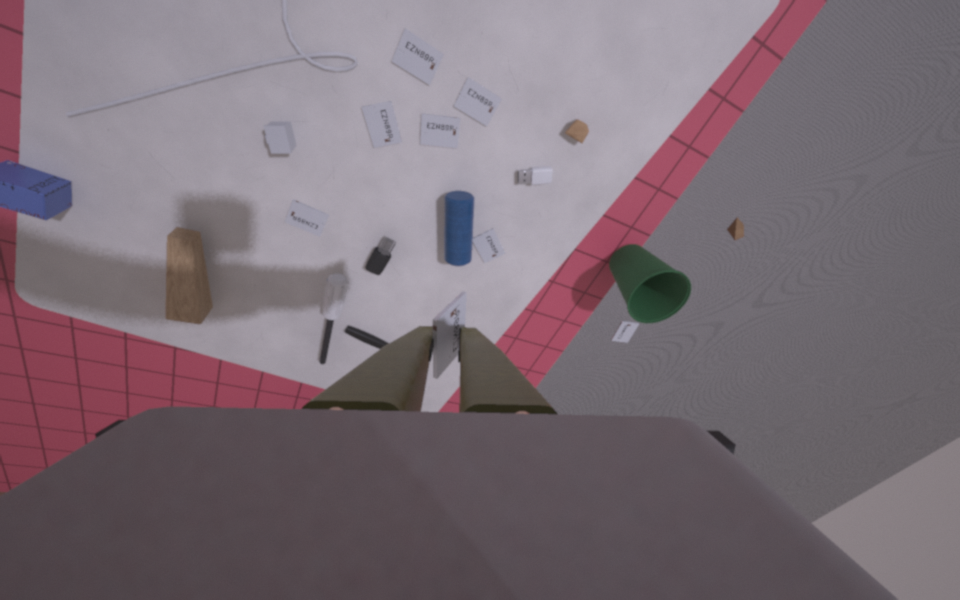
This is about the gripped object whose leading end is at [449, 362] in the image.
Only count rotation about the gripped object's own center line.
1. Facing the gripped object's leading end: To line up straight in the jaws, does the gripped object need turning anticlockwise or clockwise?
Clockwise
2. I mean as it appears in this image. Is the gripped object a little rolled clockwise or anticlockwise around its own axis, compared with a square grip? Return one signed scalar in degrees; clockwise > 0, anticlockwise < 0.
28
